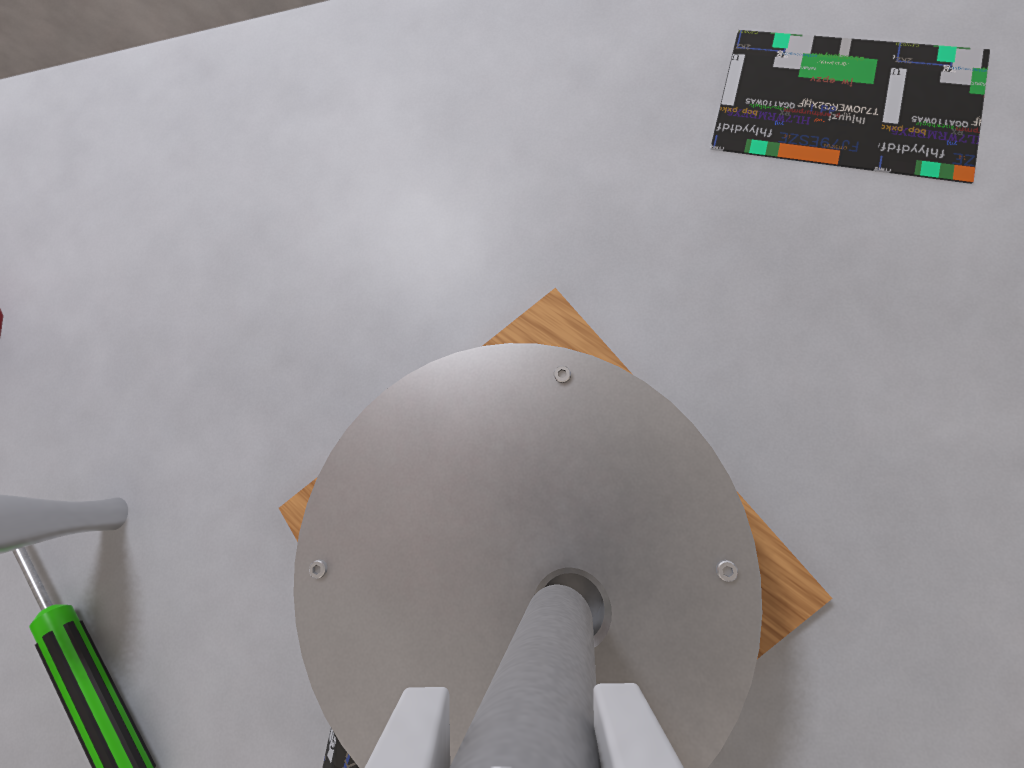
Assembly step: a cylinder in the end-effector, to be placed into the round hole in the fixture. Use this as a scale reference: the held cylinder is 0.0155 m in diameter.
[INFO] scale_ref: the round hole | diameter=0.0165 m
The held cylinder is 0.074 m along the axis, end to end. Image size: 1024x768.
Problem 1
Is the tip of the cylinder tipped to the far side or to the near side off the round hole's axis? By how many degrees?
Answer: 2.4° to the far side
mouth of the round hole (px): x=571, y=609
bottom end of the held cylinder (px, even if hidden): x=559, y=618
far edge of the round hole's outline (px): x=566, y=645
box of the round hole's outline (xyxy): [538, 574, 604, 646]
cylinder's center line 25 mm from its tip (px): x=551, y=657
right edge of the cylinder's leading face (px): x=583, y=624
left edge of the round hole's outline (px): x=539, y=602
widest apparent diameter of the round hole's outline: 72 px
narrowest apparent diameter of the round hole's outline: 65 px
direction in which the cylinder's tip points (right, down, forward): [0.15, 0.24, 0.96]
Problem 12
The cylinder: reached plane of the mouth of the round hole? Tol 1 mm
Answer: no
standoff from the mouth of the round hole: 7 mm
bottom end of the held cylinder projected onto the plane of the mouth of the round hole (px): x=561, y=608
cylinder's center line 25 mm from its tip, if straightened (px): x=551, y=664
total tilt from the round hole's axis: 2.4°
